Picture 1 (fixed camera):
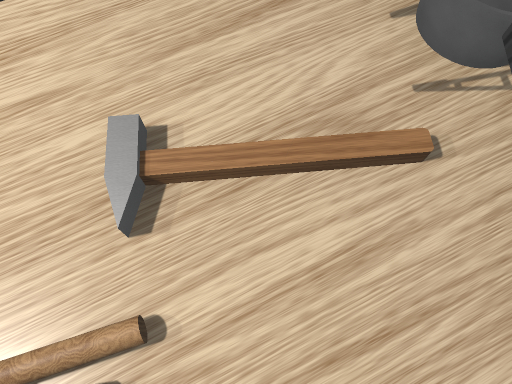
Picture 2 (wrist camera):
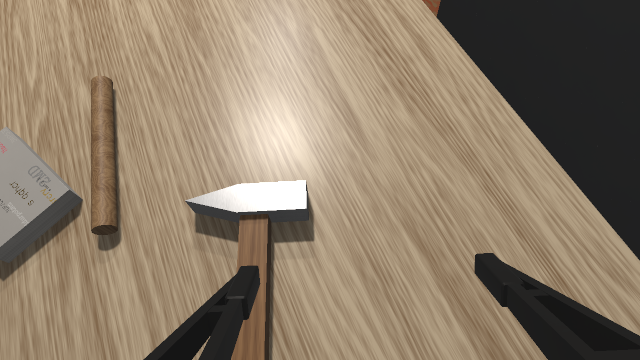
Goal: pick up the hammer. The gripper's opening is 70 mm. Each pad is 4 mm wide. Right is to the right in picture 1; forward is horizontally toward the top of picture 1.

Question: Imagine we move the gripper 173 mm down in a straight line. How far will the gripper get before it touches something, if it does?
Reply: About 165 mm
